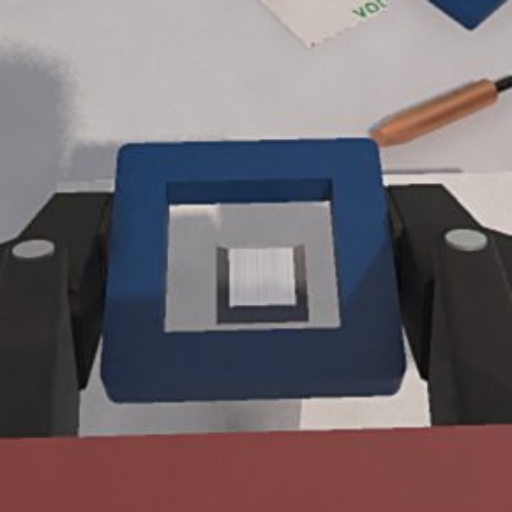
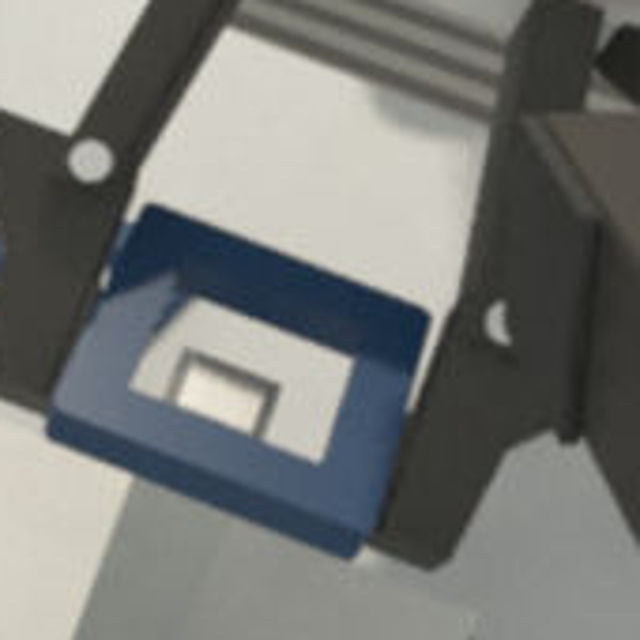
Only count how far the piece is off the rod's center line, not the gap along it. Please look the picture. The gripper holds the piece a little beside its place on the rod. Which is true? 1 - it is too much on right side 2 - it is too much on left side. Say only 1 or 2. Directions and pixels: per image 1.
2

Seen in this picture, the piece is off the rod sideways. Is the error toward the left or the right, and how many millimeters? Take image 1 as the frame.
Toward the left, 1.4 mm
